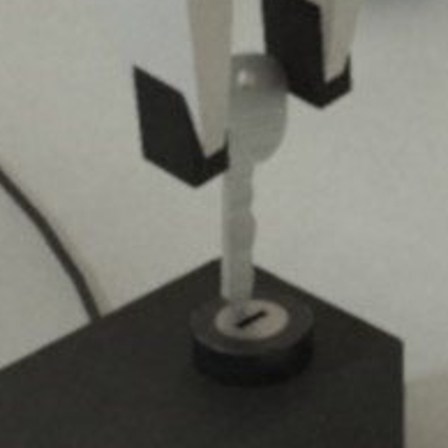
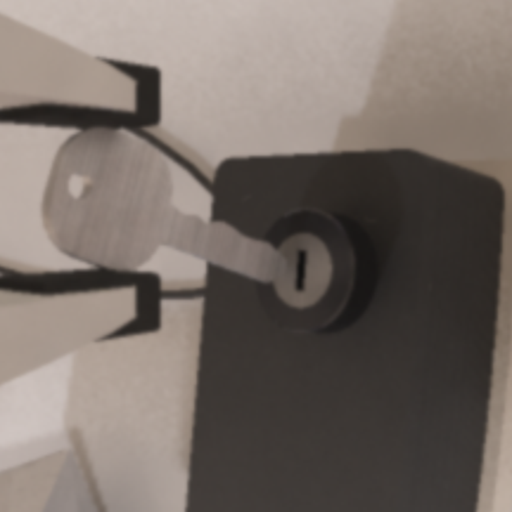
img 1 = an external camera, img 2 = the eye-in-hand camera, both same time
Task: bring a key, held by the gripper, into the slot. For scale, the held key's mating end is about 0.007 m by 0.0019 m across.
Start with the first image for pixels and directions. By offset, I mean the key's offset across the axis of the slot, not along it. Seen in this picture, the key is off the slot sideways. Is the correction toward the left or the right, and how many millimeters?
Toward the right, 2.3 mm
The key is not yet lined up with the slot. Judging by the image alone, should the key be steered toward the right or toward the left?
Toward the right
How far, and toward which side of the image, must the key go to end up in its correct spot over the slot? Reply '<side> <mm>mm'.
right 2.3mm
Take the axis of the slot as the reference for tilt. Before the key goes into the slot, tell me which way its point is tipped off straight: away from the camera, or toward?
Toward
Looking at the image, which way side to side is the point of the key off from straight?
Left
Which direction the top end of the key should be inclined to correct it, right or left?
It should be inclined to the left.
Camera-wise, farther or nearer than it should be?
Farther
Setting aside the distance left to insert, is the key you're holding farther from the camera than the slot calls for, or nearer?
Farther
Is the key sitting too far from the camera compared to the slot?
Yes
